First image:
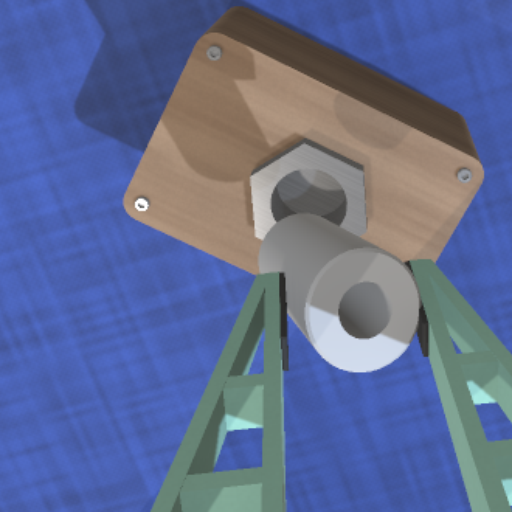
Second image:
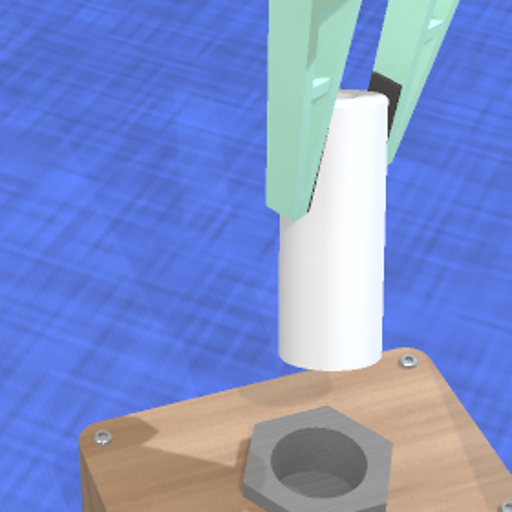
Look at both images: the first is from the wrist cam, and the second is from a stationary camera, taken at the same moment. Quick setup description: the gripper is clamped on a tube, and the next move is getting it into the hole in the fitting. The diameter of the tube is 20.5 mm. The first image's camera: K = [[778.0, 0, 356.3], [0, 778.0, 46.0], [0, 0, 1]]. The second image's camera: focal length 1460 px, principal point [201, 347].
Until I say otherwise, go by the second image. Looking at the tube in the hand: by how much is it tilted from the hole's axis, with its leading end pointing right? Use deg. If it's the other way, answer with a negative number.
5

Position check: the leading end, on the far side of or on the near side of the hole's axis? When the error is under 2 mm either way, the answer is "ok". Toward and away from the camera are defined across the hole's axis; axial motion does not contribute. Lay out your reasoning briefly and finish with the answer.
The second image: leading end at [330, 354], hole at [319, 462]
The first image: leading end at [302, 258], hole at [308, 204]
Let g be the gap along the axis, d the offset away from the second image's camera, and s the offset to the right in the second image
s ≈ -0.1 mm
In the second image it looks 21.7 mm out along the axis: 0.68 g + 0.73 d = 21.7
In the first image it looks 12.2 mm out along the axis: 0.42 g - 0.64 d + 0.64 s = 12.2
Solving: g = 30.8 mm, d = 1.0 mm
Answer: ok

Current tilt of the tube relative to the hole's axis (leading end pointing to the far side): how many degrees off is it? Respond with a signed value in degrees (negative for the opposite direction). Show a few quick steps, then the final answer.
If it were straight, the tube would be seen about 47° from end-on
It's seen about 72° from end-on
Its rear end leans 72 - 47 = 25° to the far side, so its leading end points to the near side
Answer: -25
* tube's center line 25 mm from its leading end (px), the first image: [327, 279]
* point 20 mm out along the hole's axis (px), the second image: [326, 395]
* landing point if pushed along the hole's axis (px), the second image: [319, 458]
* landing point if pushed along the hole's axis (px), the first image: [312, 202]
